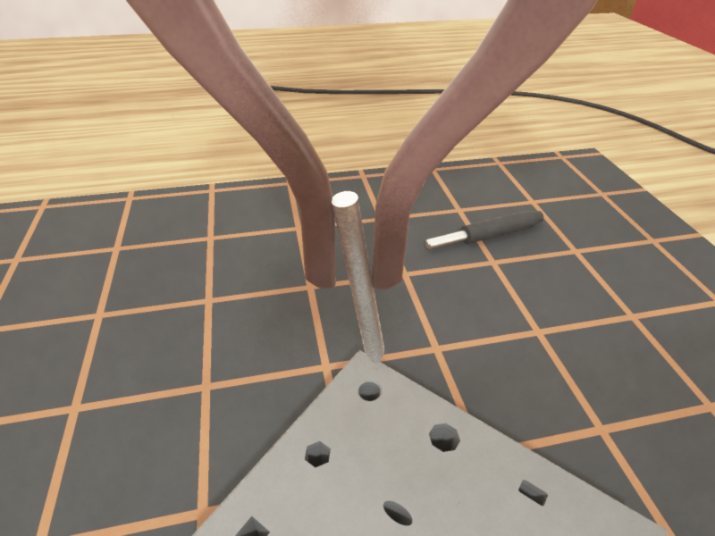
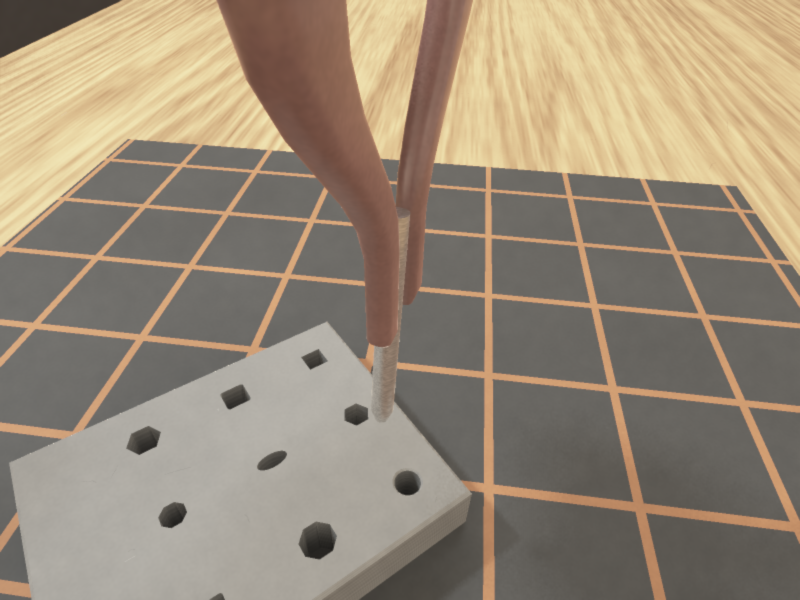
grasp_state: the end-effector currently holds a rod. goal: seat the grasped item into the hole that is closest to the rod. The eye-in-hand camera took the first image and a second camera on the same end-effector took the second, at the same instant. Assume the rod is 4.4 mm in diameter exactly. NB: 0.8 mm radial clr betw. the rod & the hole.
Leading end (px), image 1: x=376, y=358
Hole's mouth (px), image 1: x=369, y=390
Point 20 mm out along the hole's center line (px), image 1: x=372, y=342
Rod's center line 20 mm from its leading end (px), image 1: x=364, y=296
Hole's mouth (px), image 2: x=407, y=481
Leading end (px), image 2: x=381, y=417
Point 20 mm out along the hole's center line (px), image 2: x=410, y=430
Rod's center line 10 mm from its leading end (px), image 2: x=384, y=379
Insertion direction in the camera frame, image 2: [-0.02, 0.74, 0.67]
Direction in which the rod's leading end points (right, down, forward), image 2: [-0.07, 0.84, 0.54]
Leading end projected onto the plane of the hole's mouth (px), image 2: x=381, y=475
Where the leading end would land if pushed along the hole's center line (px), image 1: x=372, y=410
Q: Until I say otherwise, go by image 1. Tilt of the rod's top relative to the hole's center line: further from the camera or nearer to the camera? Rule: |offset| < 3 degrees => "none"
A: none
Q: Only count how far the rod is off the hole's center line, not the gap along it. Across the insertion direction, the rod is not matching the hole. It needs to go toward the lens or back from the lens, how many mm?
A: Back from the lens, 5.8 mm.
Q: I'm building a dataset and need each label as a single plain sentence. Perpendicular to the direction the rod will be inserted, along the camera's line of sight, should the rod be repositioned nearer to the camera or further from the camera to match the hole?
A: It should be repositioned further from the camera.
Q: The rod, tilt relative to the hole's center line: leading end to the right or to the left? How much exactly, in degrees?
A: Right, 9.5 degrees
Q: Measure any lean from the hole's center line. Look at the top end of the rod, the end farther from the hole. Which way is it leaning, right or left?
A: Left
